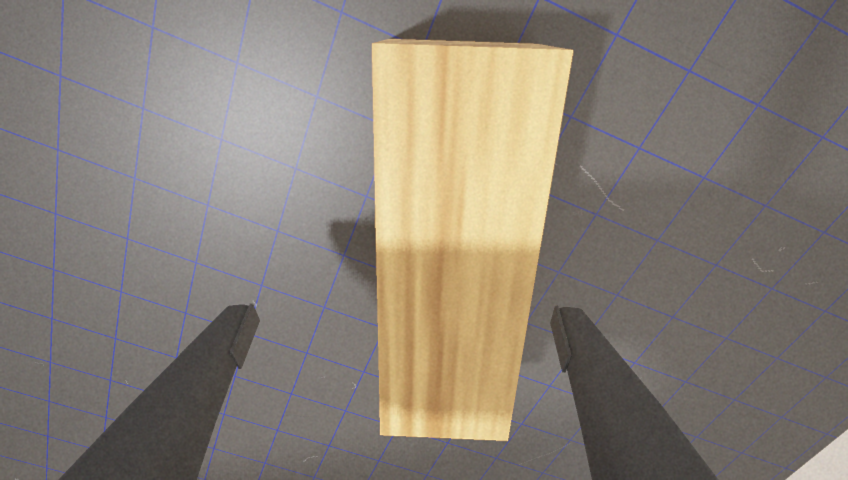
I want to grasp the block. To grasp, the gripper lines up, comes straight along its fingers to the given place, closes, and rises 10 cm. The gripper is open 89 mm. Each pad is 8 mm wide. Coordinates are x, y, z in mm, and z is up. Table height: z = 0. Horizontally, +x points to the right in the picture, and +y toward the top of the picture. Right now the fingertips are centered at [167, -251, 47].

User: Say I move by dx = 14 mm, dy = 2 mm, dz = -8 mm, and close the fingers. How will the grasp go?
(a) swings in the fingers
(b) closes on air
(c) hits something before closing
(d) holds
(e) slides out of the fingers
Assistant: d
